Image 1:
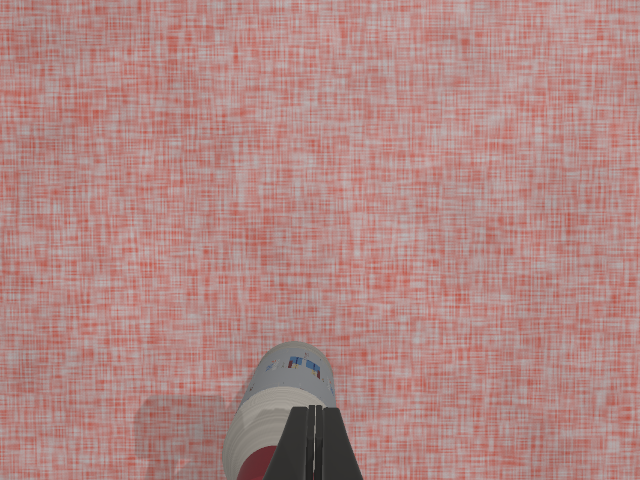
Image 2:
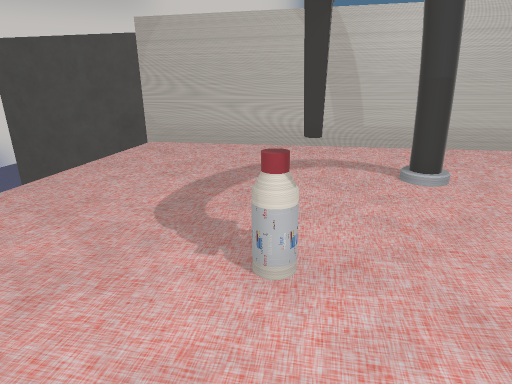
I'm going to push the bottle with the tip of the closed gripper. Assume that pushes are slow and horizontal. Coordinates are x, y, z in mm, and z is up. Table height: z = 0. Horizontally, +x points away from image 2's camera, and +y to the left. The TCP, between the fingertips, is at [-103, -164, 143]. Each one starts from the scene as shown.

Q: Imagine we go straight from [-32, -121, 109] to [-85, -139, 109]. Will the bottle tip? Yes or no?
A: Yes

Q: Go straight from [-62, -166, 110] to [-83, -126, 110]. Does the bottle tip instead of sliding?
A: Yes.

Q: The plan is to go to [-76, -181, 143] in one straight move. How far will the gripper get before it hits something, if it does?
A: All the way
